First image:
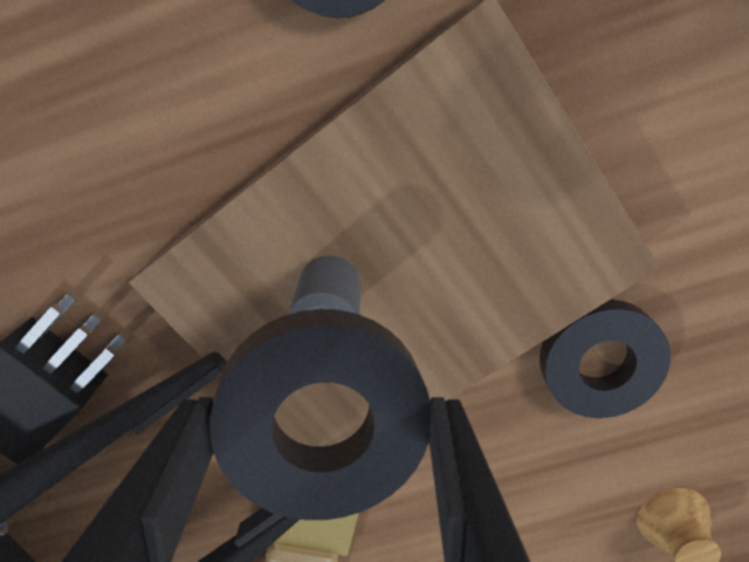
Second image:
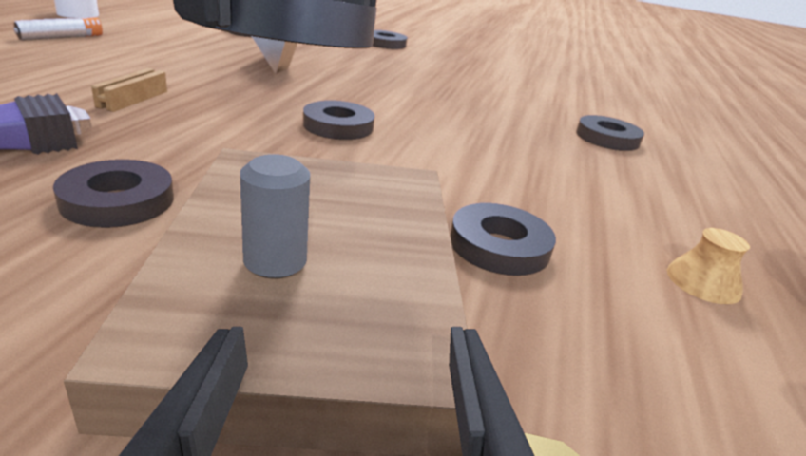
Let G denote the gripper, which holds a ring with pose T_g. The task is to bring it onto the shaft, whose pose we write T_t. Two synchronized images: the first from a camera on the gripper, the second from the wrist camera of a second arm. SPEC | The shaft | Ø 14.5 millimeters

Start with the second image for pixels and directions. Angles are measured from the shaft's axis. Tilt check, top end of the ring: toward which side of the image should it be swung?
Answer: Left
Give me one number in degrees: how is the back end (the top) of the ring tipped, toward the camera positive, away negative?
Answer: -8°
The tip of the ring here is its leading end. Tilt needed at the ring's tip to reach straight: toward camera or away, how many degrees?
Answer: Away, 8°
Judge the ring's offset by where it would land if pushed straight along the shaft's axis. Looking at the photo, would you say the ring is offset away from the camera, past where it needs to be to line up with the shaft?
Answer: Yes
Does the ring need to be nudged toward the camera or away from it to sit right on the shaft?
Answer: Toward it
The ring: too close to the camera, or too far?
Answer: Too far
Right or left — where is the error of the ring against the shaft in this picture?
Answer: Right
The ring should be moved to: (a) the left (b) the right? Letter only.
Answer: a
